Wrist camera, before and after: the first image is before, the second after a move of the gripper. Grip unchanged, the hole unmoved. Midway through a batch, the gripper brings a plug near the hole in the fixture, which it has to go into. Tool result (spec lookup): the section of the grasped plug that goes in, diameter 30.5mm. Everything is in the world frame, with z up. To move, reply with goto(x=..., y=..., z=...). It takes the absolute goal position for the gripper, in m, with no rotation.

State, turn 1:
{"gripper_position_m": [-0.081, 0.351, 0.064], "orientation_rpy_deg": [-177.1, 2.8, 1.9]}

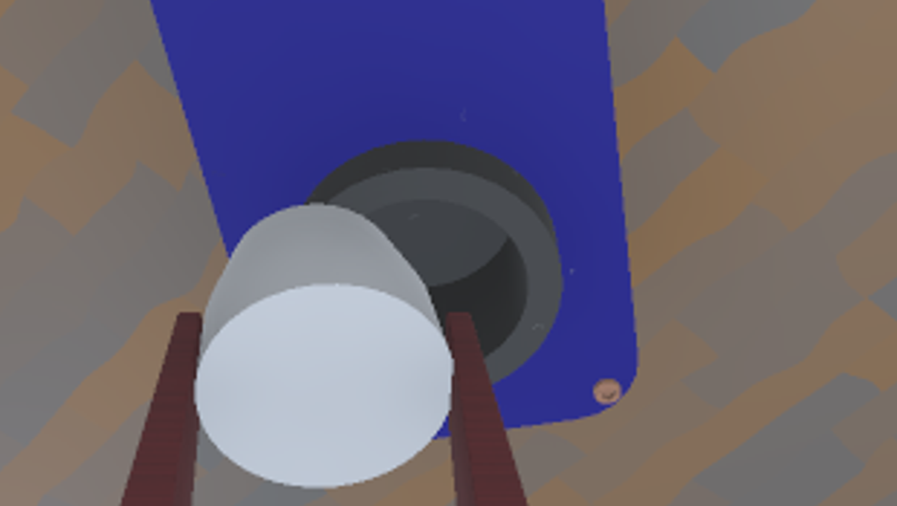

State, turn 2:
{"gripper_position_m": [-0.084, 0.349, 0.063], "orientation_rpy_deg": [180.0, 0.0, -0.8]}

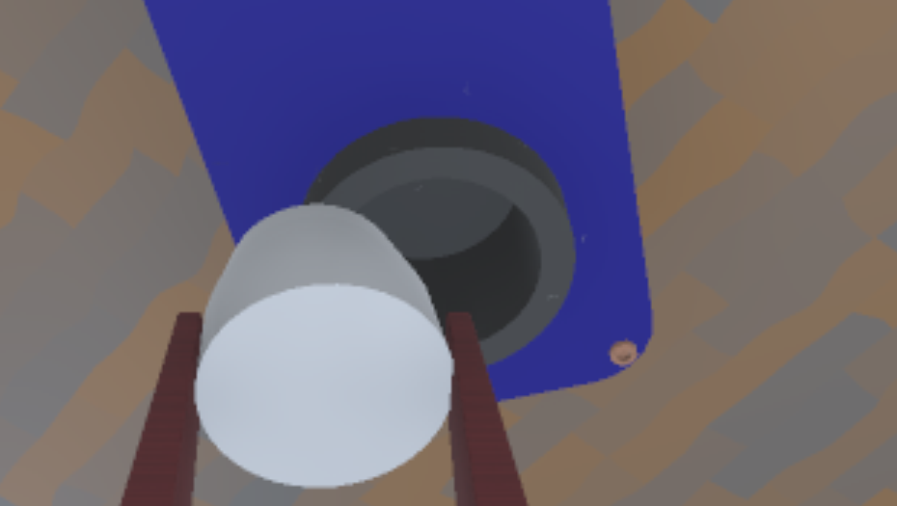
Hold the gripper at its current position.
goto(x=-0.084, y=0.349, z=0.063)
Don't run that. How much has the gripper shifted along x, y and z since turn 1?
[-0.003, -0.002, -0.001]
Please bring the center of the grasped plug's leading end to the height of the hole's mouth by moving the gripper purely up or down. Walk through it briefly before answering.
Now at [-0.084, 0.349, 0.063]
Move by [0.000, 0.000, -0.010]
x: -0.084 + 0.000 = -0.084
y: 0.349 + 0.000 = 0.349
z: 0.063 - 0.010 = 0.053
Answer: goto(x=-0.084, y=0.349, z=0.053)
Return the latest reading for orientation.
[180.0, 0.0, -0.8]
